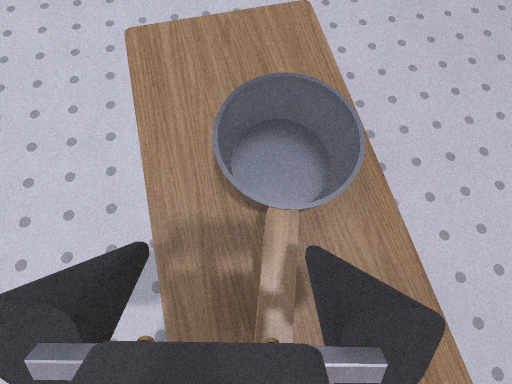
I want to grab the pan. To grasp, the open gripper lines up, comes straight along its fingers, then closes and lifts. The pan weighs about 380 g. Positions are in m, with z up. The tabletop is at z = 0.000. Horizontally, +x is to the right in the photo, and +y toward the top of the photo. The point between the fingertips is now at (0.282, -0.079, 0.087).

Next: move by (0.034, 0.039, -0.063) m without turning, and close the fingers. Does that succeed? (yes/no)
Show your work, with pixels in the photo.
Open fingertips: (229, 204) and (327, 206)
Their height above the table: 0.024 m
Way in: clear.
The fingers overlap it by 0.037 m from their tips.
Width at the pads: 0.035 m
Once gripped, the pads press on it head-on.
Weight: about 380 g
Center of mass: (282, 163)
The pads can hold that.
Answer: yes

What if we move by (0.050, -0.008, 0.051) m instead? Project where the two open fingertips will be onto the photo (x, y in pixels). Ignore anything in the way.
(252, 267) and (506, 272)

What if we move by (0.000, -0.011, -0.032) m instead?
(166, 272) and (294, 275)
